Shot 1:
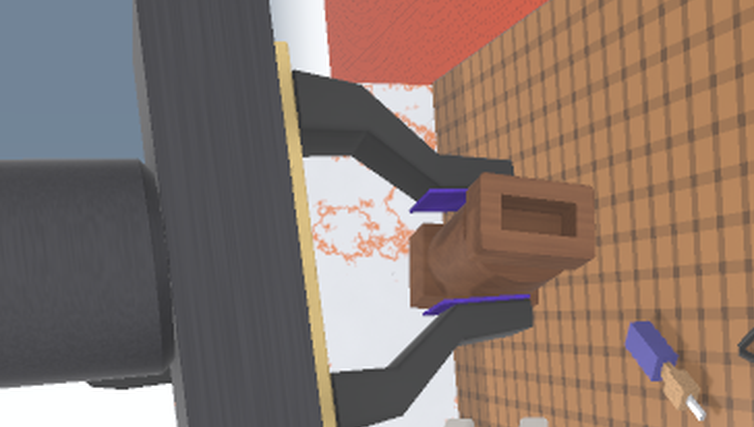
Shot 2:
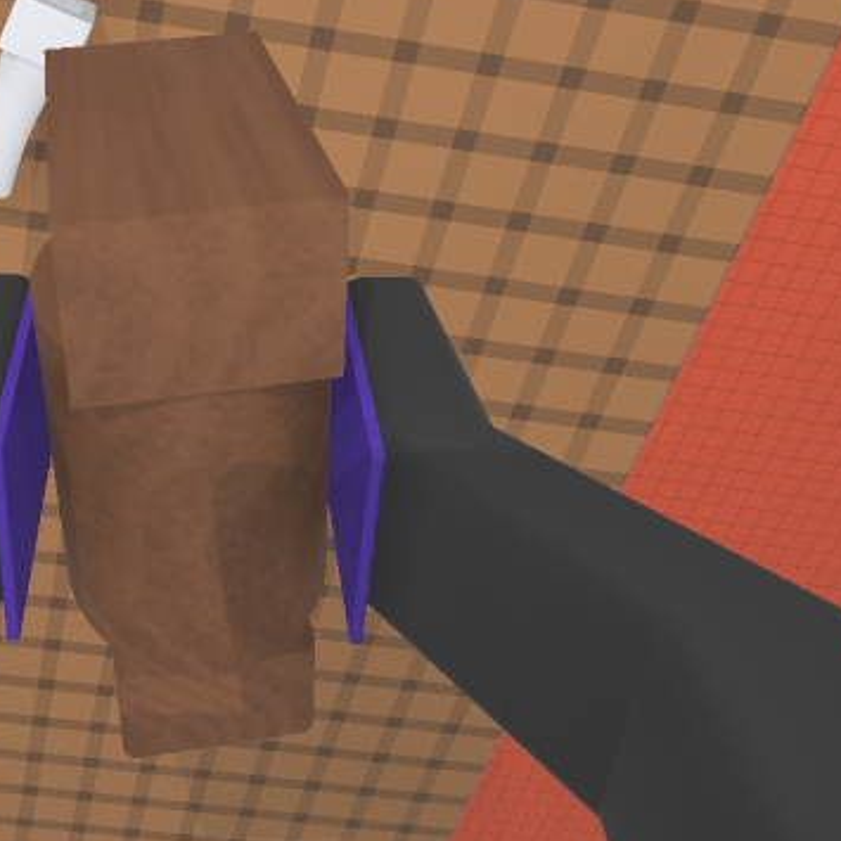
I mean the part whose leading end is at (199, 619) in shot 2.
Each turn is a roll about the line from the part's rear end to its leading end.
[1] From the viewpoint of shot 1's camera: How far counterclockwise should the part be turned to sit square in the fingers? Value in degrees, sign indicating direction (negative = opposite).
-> +8.0
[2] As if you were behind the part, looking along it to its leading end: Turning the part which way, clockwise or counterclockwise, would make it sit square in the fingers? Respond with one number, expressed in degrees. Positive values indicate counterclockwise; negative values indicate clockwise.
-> -8.0
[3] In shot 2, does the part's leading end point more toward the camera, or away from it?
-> away
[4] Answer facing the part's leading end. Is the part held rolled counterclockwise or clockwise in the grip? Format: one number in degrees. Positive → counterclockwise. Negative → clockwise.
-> -8.0
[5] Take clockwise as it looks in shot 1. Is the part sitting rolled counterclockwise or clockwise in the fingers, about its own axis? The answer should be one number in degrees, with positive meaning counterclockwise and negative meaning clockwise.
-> -8.0
